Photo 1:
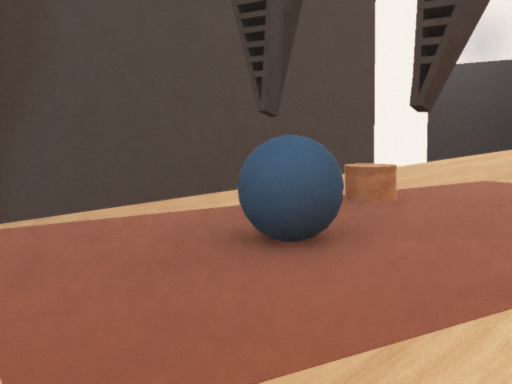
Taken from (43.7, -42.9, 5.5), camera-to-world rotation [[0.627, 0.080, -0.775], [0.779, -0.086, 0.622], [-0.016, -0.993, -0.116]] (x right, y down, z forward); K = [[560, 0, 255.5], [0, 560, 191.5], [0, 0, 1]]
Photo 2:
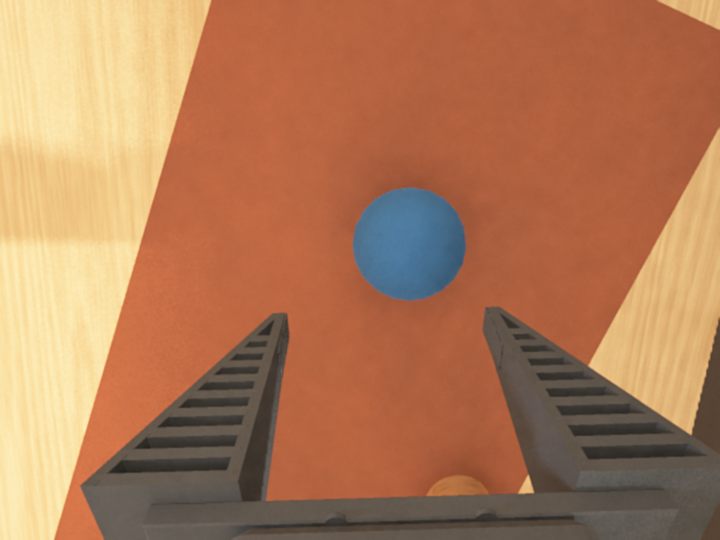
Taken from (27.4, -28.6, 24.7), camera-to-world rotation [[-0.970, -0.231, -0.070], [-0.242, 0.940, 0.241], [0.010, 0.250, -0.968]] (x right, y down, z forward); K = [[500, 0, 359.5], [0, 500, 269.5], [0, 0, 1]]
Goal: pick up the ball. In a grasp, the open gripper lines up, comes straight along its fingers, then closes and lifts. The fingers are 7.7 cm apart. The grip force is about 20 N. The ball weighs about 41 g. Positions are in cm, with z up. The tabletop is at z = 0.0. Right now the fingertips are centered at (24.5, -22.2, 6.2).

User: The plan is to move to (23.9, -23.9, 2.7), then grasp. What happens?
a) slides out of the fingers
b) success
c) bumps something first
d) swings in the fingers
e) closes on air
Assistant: b

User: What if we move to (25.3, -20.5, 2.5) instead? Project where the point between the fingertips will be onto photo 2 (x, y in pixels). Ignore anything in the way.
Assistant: (357, 324)
